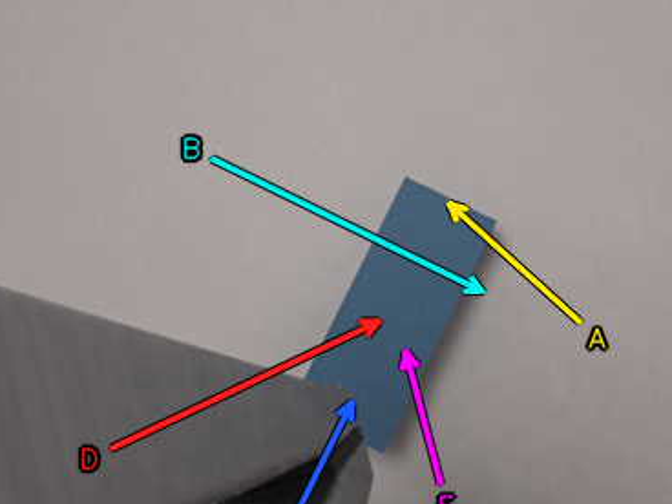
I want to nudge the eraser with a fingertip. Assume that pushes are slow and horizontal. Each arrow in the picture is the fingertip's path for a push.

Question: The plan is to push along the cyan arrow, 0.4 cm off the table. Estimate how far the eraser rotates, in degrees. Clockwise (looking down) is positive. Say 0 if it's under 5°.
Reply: 56
